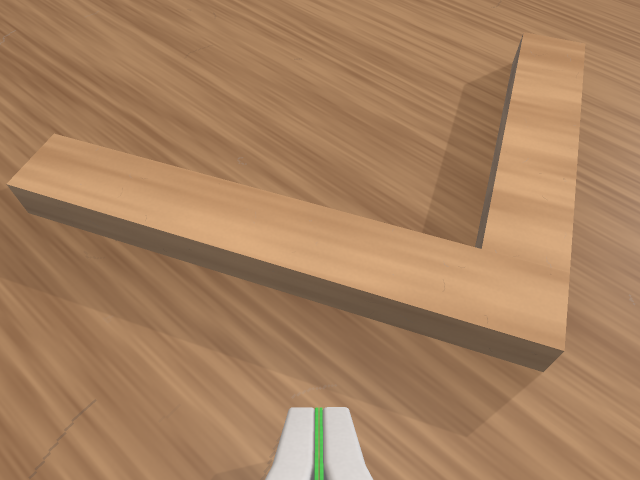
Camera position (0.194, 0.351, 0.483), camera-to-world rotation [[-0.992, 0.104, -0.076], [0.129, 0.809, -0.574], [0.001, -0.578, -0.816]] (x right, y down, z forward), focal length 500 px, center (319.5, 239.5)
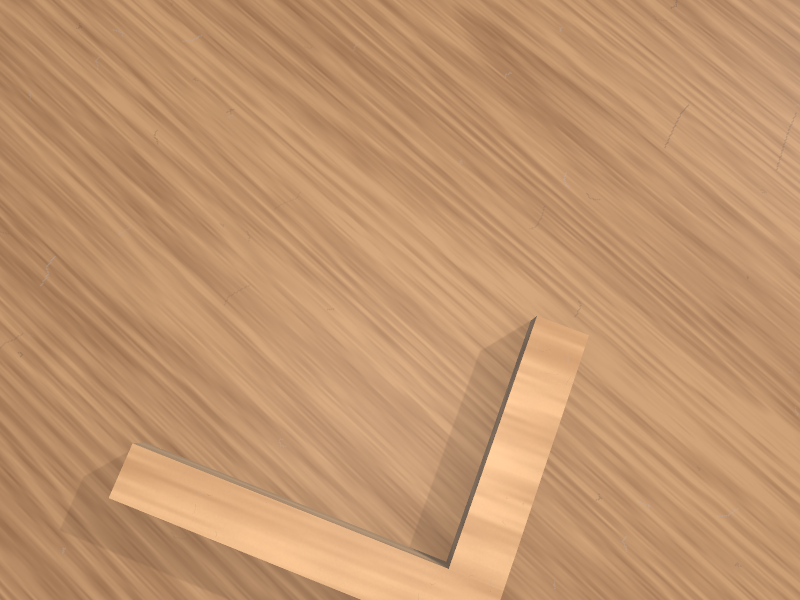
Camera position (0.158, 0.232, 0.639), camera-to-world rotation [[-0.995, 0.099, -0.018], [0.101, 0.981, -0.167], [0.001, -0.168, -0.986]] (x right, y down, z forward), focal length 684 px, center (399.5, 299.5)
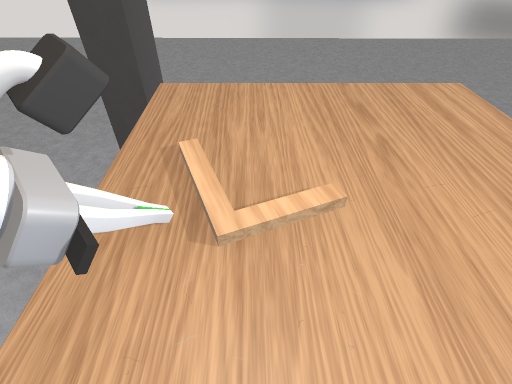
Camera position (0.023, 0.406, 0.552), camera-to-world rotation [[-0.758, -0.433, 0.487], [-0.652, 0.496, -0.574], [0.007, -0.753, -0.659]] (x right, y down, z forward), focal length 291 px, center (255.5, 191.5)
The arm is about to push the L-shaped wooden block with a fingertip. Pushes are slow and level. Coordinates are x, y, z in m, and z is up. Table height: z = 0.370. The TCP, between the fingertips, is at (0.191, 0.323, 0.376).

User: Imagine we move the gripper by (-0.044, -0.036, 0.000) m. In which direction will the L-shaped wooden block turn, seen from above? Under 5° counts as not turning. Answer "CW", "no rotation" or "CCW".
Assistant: CCW

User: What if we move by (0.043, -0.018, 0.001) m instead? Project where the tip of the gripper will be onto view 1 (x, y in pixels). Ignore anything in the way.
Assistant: (117, 368)

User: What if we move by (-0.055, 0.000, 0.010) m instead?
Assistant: (591, 378)
